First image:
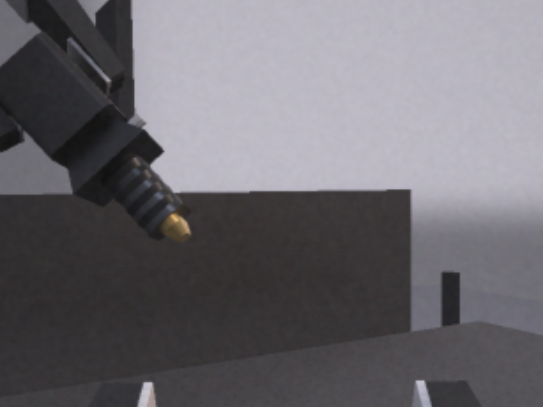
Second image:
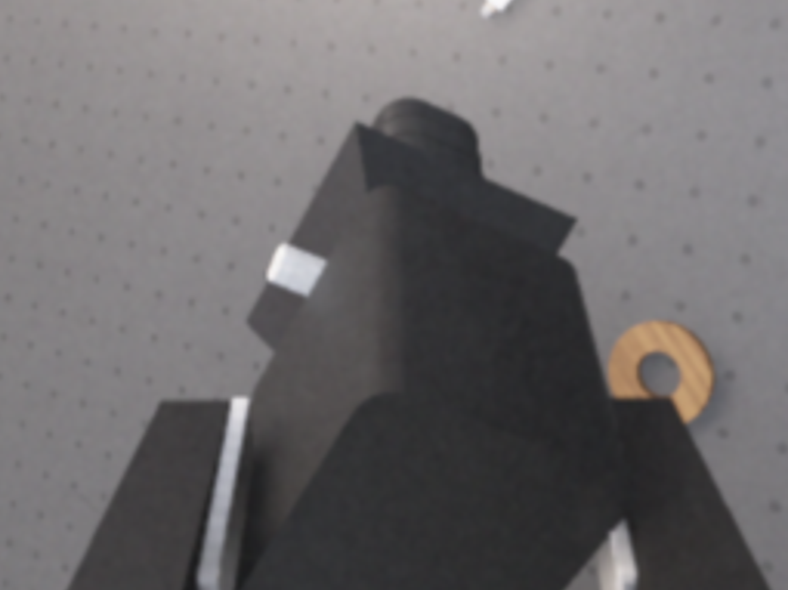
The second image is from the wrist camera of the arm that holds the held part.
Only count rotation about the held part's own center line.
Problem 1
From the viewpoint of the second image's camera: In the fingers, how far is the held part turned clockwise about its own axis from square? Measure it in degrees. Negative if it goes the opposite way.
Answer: 28
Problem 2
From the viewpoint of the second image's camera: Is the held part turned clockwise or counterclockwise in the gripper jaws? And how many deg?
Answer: Clockwise, 28°
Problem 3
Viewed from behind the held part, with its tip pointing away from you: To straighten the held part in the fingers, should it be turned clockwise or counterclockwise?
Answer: Counterclockwise
